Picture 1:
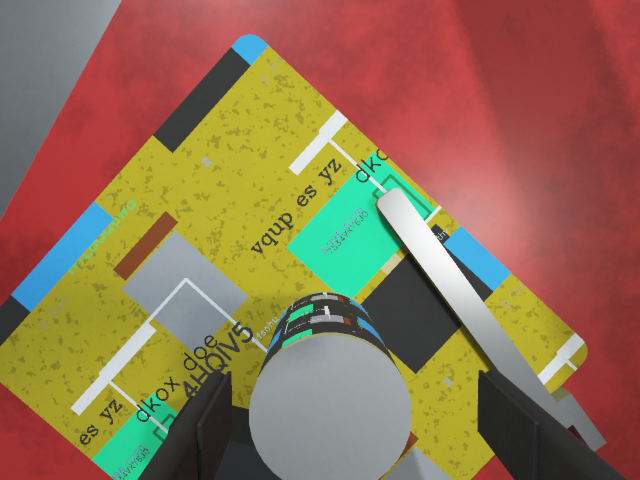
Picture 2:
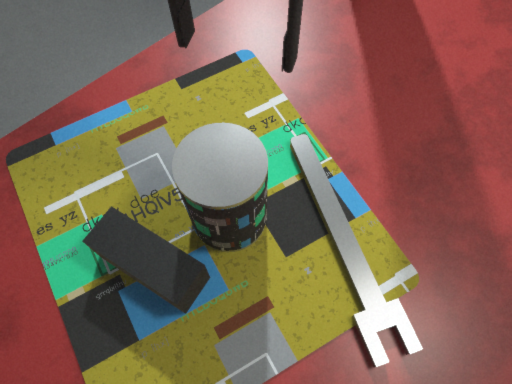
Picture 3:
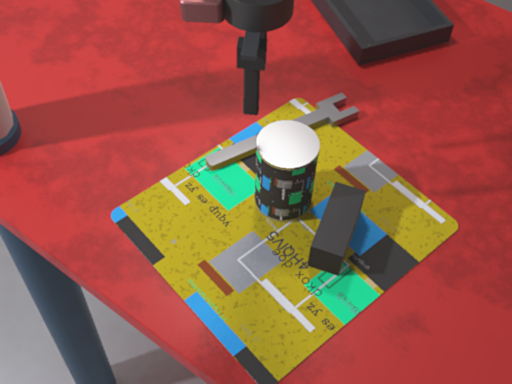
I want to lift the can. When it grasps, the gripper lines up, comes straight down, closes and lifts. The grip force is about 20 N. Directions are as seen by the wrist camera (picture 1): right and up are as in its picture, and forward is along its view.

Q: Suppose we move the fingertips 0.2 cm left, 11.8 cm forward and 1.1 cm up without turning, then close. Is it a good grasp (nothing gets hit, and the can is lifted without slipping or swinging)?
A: No.
